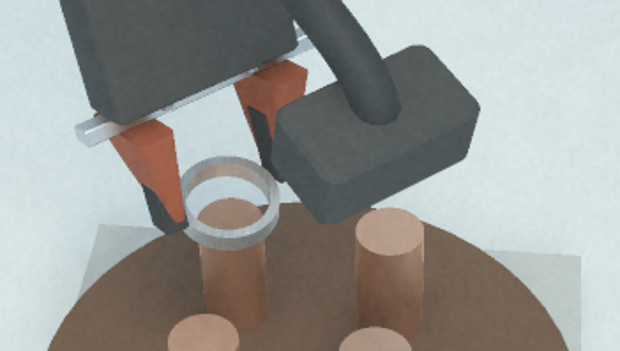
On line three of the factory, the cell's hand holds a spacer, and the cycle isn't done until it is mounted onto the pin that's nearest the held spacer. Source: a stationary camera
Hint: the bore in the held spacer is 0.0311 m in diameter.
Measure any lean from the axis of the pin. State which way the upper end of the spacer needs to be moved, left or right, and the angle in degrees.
Left, 4.9 degrees
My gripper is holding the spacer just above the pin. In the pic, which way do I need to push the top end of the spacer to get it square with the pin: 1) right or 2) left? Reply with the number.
2
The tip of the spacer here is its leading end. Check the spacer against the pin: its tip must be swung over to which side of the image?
Right
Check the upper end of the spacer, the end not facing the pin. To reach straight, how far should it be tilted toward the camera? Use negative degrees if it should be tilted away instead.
-8.1°
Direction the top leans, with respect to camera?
Toward the camera.
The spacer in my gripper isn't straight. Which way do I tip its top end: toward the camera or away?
Away from the camera.
